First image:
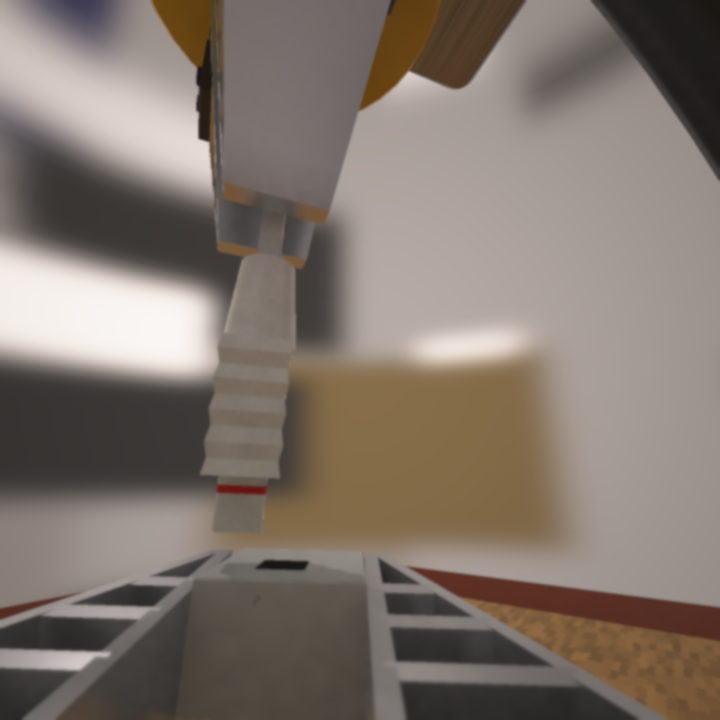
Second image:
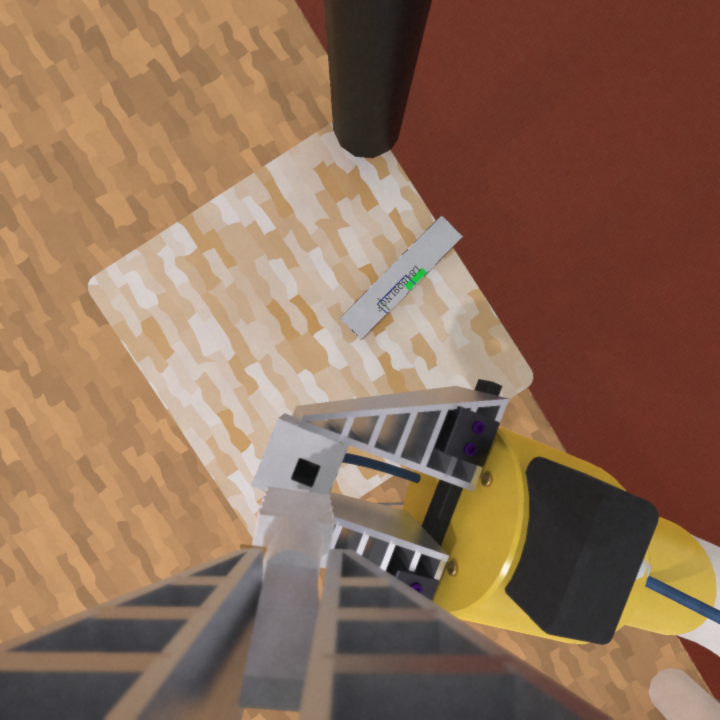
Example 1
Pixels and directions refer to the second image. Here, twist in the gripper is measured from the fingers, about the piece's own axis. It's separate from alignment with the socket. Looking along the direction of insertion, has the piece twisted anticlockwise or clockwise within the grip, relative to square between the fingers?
clockwise
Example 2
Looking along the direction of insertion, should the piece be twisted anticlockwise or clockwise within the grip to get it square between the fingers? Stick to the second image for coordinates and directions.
anticlockwise
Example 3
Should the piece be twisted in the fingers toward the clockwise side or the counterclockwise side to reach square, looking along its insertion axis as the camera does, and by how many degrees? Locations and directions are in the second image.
the counterclockwise side, 10 degrees
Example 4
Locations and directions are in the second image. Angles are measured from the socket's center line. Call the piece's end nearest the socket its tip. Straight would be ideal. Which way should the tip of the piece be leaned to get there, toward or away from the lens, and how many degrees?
Toward the lens, 2°
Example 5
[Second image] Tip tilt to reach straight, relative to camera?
2° toward the camera.
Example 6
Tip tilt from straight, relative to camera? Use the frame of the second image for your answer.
2° away from the camera.
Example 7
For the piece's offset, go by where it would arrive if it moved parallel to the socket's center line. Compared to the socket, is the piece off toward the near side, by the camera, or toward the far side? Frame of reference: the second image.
Toward the far side, 8 mm.
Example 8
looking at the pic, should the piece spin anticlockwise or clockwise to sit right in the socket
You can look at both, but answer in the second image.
clockwise
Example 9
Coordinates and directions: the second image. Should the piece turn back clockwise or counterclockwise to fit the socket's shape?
clockwise
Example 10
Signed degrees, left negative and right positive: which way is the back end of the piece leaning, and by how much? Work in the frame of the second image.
+5°
